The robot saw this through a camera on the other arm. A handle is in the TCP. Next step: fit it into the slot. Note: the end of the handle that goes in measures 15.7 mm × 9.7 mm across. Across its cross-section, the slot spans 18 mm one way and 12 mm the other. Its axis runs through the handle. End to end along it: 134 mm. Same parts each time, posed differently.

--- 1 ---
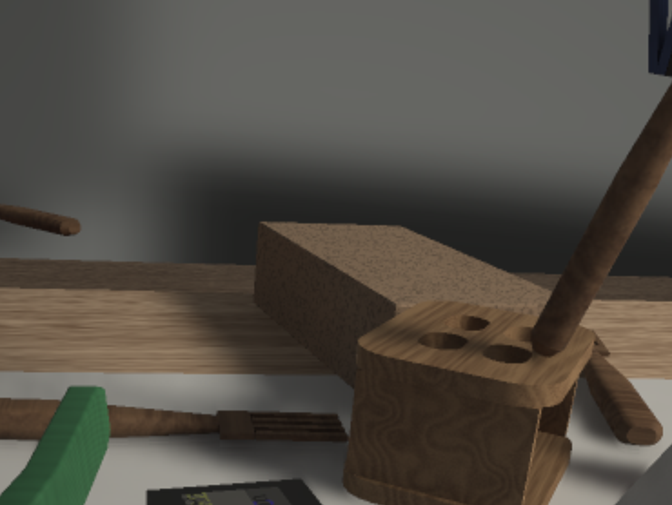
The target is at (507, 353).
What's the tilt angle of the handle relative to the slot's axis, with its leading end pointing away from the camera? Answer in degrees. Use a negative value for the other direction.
+9

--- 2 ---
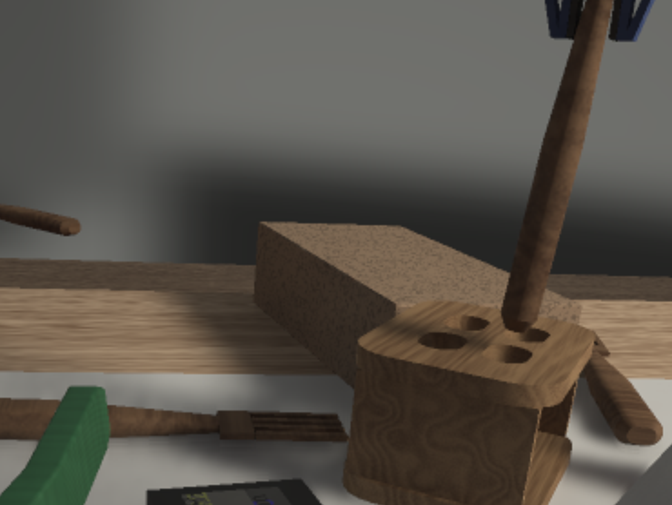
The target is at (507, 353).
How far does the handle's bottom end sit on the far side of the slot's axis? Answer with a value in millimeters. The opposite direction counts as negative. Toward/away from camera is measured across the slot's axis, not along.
+5.1
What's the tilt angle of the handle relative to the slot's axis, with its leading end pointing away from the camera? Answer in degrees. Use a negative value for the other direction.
+1

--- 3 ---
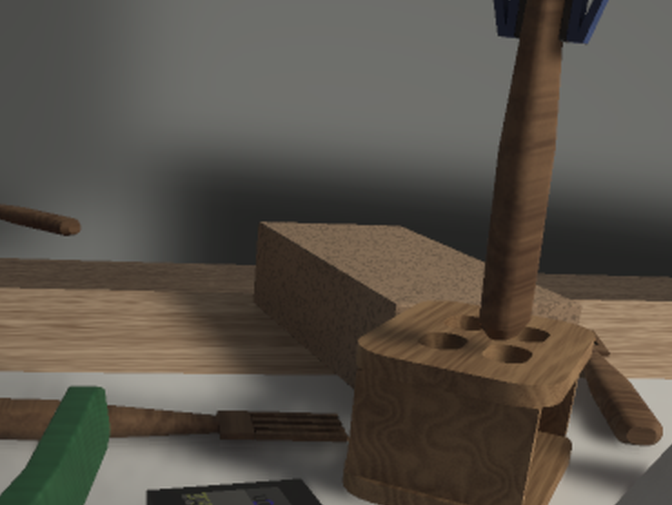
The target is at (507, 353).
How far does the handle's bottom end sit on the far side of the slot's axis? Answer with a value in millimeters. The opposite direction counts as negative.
+0.3
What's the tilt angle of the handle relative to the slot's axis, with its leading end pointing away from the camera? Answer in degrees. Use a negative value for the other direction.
+9

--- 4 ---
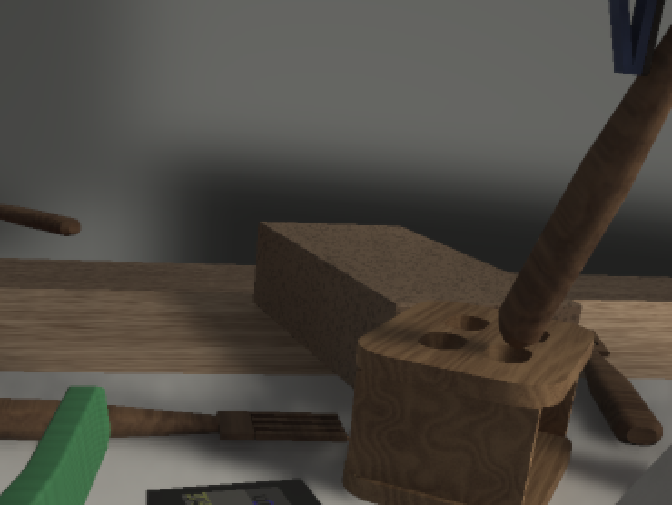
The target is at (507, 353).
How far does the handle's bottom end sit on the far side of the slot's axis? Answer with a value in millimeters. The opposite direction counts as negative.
+1.7
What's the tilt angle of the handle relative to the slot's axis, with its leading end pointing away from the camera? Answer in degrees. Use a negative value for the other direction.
+14
